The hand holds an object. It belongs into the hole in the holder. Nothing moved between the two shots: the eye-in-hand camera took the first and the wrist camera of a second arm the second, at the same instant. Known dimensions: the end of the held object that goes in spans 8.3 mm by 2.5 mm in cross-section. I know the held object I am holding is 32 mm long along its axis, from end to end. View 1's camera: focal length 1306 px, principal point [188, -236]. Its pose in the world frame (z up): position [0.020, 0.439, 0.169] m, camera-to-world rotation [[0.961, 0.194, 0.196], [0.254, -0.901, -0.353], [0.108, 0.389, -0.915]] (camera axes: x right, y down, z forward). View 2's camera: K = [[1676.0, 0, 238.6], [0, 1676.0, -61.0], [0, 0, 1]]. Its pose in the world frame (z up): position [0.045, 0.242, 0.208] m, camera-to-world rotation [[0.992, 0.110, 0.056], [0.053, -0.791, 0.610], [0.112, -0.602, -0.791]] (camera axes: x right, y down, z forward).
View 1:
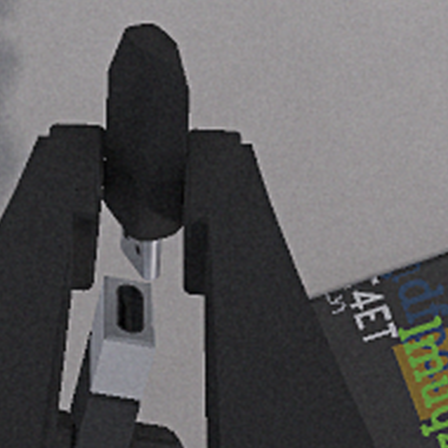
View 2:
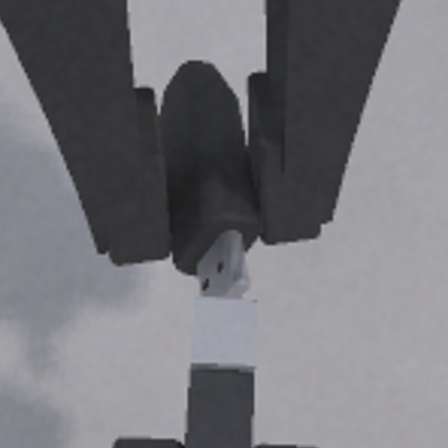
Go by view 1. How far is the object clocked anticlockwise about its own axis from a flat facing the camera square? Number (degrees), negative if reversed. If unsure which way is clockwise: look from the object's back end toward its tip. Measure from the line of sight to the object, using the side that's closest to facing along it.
28
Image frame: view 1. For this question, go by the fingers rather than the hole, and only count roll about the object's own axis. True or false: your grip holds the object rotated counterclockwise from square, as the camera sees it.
True
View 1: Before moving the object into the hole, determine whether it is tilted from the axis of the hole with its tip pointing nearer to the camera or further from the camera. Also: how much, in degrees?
3° further
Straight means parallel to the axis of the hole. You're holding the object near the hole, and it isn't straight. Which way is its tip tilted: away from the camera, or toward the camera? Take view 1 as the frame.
away
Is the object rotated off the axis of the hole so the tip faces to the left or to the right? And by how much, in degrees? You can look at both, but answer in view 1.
10° right
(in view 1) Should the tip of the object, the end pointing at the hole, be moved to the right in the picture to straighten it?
No
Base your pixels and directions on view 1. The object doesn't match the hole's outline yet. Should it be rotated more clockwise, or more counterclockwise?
It should be rotated more clockwise.
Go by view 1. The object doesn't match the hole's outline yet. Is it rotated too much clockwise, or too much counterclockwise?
It's rotated too much counterclockwise.
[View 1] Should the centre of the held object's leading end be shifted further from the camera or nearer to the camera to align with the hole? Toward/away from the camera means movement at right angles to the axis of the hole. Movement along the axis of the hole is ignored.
nearer
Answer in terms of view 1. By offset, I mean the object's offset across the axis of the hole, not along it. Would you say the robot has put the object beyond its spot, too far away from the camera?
Yes
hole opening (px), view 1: [130, 308]
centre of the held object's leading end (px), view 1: [139, 262]
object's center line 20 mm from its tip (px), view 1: [146, 122]
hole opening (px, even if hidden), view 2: [224, 328]
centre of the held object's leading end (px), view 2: [227, 303]
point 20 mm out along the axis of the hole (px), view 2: [232, 176]
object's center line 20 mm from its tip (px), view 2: [202, 156]
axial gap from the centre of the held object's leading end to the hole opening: 5 mm
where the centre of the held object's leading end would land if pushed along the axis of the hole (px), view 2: [225, 342]
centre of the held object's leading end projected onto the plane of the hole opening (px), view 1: [131, 294]
